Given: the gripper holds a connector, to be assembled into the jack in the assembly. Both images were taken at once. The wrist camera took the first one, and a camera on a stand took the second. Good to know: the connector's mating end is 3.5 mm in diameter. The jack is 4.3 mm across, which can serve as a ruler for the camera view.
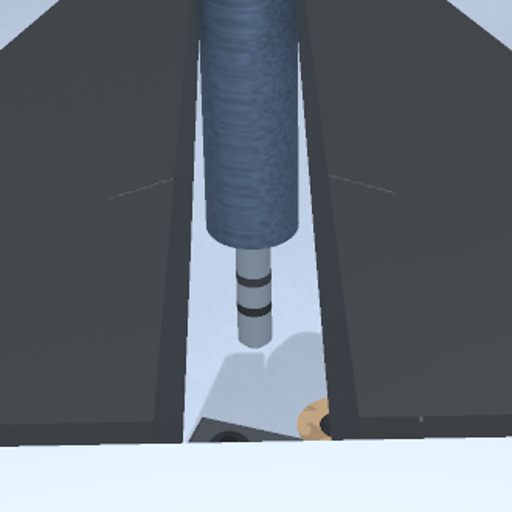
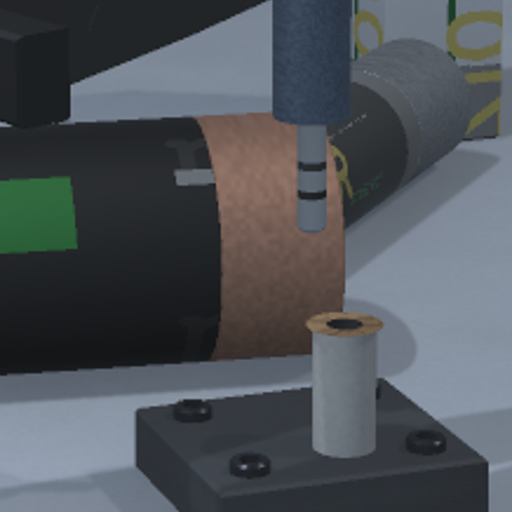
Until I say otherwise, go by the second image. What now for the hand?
Move the connector 3.9 mm to the right and 8.0 mm toward the viewer. Then guide it straight in.
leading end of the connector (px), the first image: x=255, y=341
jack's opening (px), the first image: x=340, y=425
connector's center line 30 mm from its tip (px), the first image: x=249, y=78
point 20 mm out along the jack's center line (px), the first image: x=341, y=261
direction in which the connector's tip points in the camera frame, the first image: [0.02, 0.92, 0.39]
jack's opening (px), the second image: x=344, y=324
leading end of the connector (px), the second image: x=311, y=230
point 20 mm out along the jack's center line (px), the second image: x=345, y=158
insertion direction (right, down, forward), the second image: [0.01, 0.97, 0.23]
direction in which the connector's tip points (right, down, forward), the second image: [0.01, 0.97, 0.23]
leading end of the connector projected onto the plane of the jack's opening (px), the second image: x=311, y=302
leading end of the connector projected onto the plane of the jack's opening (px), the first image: x=256, y=411

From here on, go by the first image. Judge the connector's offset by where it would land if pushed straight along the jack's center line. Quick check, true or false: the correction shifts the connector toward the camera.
True

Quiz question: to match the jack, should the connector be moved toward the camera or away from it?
Toward it
